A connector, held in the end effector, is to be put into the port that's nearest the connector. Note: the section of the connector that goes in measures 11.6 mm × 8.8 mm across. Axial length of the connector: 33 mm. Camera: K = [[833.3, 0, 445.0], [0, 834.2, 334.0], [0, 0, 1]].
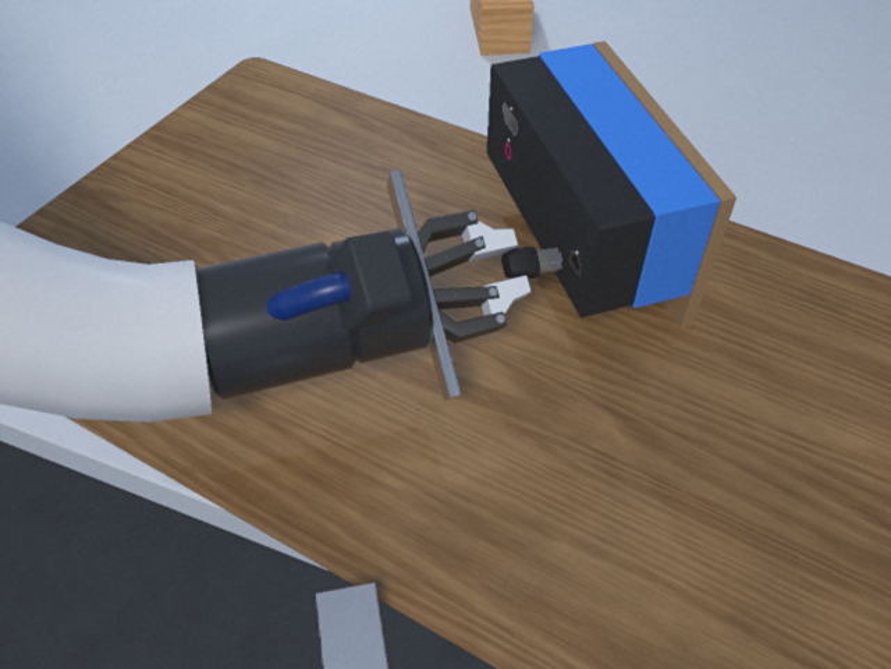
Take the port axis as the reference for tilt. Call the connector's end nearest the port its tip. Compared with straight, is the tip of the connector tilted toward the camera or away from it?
The tip is tilted 11° away from the camera.
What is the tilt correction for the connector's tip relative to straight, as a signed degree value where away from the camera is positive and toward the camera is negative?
-11°
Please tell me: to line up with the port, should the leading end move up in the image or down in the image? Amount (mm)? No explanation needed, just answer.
Down, 5 mm
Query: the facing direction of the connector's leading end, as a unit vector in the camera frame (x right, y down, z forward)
[0.91, -0.13, 0.39]
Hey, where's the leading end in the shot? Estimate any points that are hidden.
(557, 259)
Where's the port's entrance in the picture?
(575, 263)
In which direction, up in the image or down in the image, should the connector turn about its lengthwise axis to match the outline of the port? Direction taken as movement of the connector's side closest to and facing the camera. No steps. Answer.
Up
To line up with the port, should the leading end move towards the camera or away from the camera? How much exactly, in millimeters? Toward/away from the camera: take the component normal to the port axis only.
0 mm
